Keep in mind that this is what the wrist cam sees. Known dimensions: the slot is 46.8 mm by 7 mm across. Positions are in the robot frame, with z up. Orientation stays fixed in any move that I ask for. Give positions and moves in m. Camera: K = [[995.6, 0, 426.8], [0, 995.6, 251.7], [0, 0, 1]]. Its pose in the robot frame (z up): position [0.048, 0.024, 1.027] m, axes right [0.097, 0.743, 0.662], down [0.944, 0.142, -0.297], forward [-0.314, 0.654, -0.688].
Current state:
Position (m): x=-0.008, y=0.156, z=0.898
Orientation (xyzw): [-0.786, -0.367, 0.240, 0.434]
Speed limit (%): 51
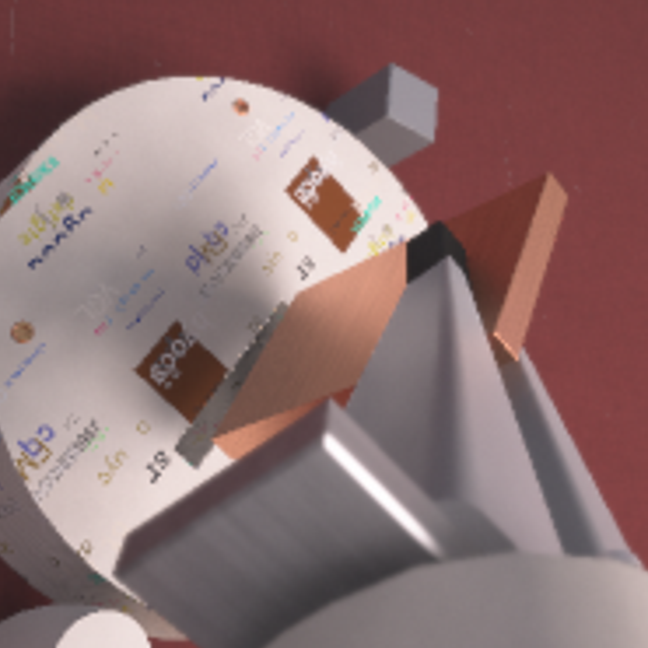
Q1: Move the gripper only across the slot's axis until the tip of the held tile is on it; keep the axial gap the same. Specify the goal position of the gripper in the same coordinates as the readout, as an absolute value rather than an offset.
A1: x=-0.008, y=0.156, z=0.898

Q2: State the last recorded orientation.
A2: [-0.786, -0.367, 0.240, 0.434]
